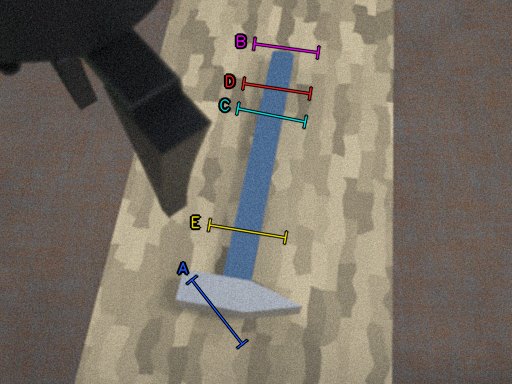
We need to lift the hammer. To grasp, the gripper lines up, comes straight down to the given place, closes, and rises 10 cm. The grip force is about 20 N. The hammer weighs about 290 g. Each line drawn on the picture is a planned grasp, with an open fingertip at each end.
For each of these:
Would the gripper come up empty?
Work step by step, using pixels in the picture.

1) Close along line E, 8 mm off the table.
Open fingertips: (209, 225) and (285, 237)
Way in: clear.
The fingers overlap it by 8 mm from their tips.
Width at the pads: 19 mm
Once gripped, the pads press on it head-on.
Weight: about 290 g
Center of mass: (234, 275), 36 mm horizontally from the middle of where it's gripped
The pads can hold that.
Answer: No.
